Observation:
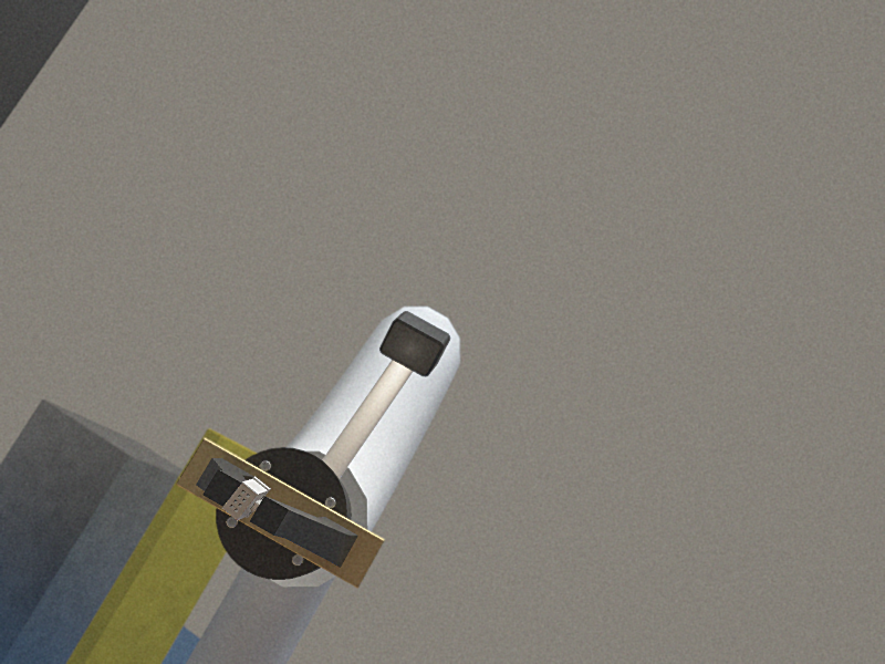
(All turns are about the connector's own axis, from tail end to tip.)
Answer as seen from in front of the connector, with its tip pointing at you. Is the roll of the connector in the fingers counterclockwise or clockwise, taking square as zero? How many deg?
clockwise, 9 deg
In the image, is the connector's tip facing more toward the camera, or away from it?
toward
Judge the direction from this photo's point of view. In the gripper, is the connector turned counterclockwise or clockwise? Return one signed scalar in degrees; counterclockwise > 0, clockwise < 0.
-9
